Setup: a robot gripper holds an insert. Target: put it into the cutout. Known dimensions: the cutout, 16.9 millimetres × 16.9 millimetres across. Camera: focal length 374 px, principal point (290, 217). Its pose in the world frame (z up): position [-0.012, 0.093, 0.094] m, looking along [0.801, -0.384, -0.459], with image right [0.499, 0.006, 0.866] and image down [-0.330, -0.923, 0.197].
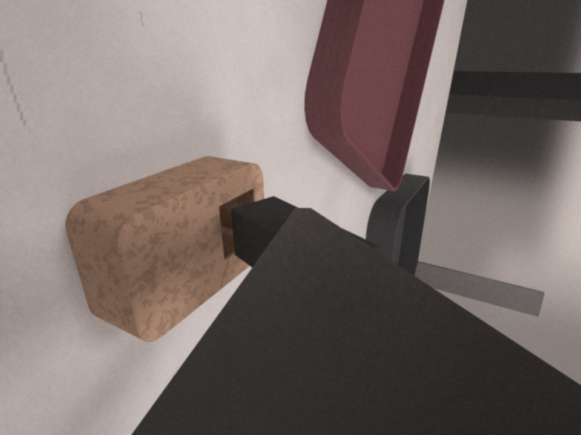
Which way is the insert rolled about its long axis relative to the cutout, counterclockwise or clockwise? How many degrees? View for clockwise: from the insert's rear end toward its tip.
0°

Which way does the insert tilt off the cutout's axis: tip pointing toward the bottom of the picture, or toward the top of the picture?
up

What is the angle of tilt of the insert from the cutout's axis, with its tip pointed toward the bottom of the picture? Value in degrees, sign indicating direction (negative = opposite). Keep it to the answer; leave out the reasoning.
-11

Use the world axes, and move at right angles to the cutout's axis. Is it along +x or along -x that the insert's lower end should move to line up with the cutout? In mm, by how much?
+x, 0.5 mm

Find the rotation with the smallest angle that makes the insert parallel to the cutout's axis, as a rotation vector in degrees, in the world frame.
[-2, 21, 0]

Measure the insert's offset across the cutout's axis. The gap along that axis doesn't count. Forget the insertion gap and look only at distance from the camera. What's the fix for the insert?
Move it away from the camera.

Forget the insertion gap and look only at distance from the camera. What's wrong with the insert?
Too close to the camera.

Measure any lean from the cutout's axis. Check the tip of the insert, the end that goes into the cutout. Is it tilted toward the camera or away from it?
Away from it

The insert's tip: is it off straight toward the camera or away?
Away, by 18°.

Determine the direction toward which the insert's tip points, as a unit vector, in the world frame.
[0.35, 0.03, -0.94]

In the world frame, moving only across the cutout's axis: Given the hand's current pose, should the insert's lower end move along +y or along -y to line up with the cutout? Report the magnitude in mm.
-y, 0.8 mm

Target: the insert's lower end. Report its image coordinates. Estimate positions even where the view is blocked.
(253, 224)

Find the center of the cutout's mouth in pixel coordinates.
(240, 222)

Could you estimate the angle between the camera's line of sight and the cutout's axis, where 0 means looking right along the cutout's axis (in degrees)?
55°

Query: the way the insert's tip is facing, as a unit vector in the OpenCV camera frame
[-0.63, -0.33, 0.70]

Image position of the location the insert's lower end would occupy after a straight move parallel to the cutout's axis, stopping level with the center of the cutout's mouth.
(239, 221)
